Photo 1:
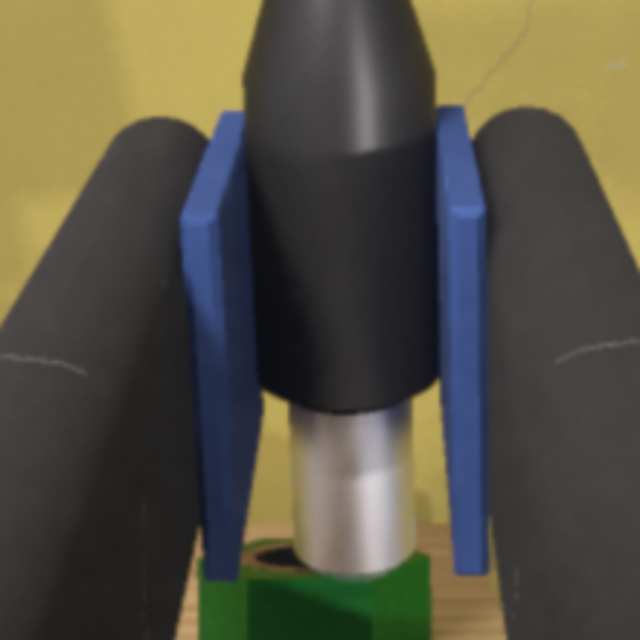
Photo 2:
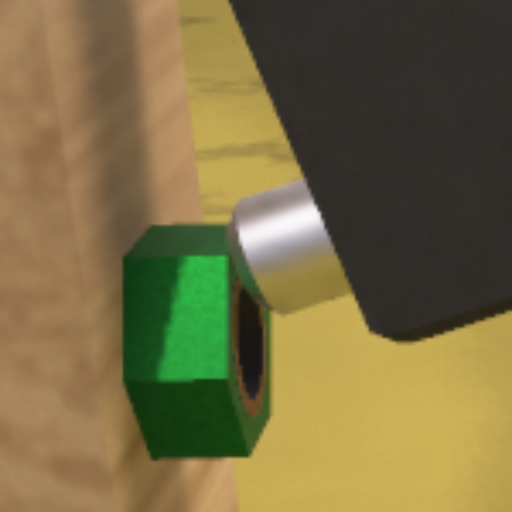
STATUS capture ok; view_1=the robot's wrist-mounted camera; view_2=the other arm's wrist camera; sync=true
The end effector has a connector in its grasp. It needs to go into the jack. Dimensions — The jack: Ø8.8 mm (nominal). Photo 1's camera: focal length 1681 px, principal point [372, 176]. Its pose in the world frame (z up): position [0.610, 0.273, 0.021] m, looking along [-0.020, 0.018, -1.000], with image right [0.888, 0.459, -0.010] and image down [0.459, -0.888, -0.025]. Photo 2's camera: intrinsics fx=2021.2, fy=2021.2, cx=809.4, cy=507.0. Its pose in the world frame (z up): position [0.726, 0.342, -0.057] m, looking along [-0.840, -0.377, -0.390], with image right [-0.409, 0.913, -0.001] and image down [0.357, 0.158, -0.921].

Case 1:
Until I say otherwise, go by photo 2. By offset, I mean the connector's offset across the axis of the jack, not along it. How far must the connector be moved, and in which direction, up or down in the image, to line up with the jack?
5.3 mm down
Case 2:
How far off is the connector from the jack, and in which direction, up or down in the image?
5.3 mm up
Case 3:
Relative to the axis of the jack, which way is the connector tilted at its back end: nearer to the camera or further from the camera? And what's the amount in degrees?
5° nearer
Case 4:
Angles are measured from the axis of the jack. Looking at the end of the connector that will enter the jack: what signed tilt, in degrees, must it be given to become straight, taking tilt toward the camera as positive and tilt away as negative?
5°
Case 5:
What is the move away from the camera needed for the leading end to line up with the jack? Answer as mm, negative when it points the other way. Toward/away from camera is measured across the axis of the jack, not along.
5.0
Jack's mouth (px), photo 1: [313, 556]
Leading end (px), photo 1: [355, 559]
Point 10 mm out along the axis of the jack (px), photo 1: [311, 419]
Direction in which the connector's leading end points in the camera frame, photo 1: [0.03, 0.96, 0.27]
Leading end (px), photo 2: [245, 263]
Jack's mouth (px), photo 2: [249, 339]
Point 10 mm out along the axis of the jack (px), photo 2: [390, 336]
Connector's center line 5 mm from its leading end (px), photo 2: [313, 240]
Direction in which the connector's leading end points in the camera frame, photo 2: [-0.95, 0.31, 0.04]
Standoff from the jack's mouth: 1.0 mm
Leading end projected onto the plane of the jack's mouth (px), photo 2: [230, 263]
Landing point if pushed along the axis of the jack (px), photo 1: [355, 574]
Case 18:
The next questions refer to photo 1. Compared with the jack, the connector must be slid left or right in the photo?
Left
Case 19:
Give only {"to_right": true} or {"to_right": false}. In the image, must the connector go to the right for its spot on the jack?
{"to_right": false}
